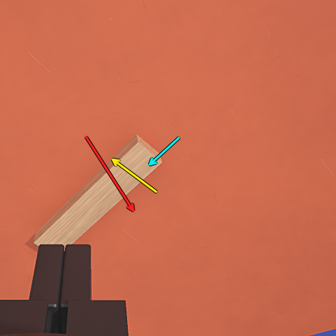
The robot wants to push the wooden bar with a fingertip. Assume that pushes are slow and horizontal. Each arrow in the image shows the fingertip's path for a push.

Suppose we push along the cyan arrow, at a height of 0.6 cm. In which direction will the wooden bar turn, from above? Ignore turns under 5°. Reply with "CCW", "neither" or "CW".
neither
